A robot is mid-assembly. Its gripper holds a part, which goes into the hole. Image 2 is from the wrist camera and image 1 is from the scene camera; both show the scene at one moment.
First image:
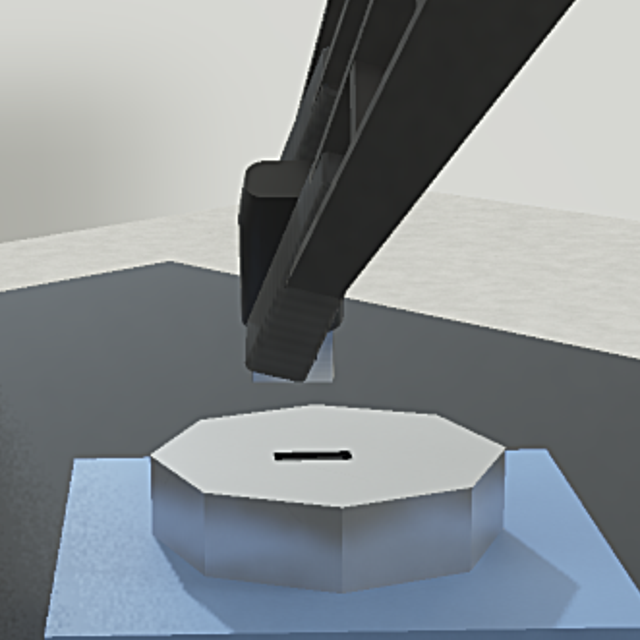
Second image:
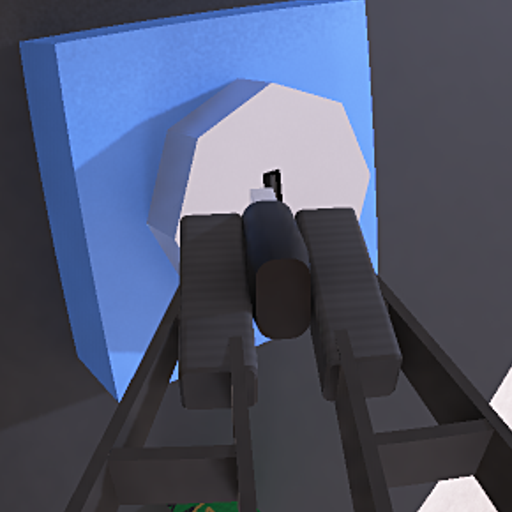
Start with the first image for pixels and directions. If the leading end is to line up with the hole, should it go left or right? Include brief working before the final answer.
Leading end at (292, 372), hole at (312, 455)
Gap along the axis ≈ 17.9 mm
Pushed straight in, it lands at (293, 486)
Its miss has a component of 19.9 px left
Scale that way ≈ 6.44 px/mm
Offset = 19.9 / 6.44 = 3.1 mm
Answer: Right

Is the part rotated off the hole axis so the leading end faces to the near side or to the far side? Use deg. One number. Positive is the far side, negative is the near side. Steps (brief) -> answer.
If it were straight, the part would be seen about 76° from end-on
It's seen about 45° from end-on
Its tail end leans 76 - 45 = 31° to the near side, so its leading end points to the far side
Answer: 31

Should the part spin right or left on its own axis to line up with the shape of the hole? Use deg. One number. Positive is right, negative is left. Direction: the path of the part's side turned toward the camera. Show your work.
Across its leading end, its midline runs from (252, 372) to (332, 372)
Matched to the hole, that would run from (252, 374) to (332, 370)
So it's rolled about 4° left
Answer: 4

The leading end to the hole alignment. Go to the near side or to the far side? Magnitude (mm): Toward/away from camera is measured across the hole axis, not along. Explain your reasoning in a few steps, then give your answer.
The first image: leading end at (292, 372), hole at (312, 455)
The second image: leading end at (261, 217), hole at (273, 196)
Let g be the gap along the axis, d the offset away from the first image's camera, and s the offset to the right in the first image
s ≈ -3.1 mm
In the first image it looks 12.5 mm out along the axis: 0.96 g + 0.29 d = 12.5
In the second image it looks -0.8 mm out along the axis: 0.63 g + 0.69 d + 0.35 s = -0.8
Solving: g = 17.8 mm, d = -15.8 mm
Answer: Far side, 15.8 mm
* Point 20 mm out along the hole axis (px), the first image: (312, 334)
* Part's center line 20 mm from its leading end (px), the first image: (292, 273)
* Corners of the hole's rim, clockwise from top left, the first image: (273, 452), (350, 450), (353, 459), (274, 461)
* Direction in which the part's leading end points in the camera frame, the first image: [0.08, 0.68, 0.73]
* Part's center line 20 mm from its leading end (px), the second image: (271, 255)
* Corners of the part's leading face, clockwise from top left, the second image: (249, 188), (272, 187), (273, 245), (251, 247)
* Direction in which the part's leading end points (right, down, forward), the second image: [-0.02, -0.24, 0.97]
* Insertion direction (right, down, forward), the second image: [-0.53, -0.17, 0.83]
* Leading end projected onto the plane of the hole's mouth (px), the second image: (213, 197)

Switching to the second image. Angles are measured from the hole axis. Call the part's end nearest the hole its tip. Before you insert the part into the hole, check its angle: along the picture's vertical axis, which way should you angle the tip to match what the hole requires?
Down

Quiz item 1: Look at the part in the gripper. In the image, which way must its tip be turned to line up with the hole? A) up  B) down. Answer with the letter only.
B

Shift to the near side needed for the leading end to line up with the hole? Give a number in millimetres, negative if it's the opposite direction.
-15.6

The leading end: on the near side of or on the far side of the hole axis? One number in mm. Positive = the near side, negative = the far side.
15.6
